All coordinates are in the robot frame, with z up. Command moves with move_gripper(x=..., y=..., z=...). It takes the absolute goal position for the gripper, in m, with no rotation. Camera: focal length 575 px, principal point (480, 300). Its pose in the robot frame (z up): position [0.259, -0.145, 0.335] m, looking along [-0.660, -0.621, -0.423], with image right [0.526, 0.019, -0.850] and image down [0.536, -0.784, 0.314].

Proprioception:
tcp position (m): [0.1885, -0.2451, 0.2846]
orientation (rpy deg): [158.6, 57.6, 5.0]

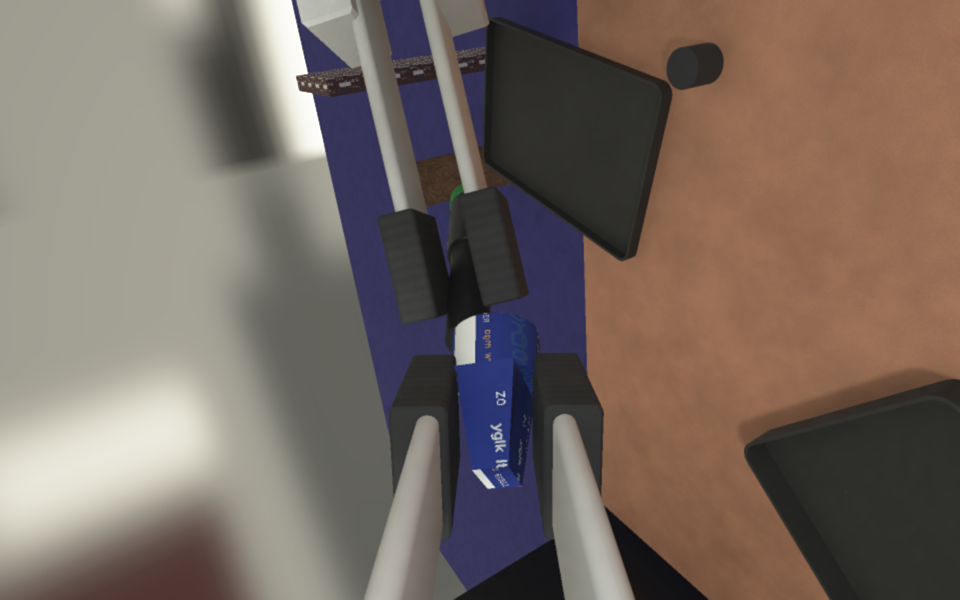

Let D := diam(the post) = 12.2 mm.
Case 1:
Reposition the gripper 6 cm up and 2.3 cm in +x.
move_gripper(x=0.2115, y=-0.2451, z=0.3446)
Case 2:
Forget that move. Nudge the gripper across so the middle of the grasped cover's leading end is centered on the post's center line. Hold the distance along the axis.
move_gripper(x=0.1851, y=-0.2568, z=0.2901)
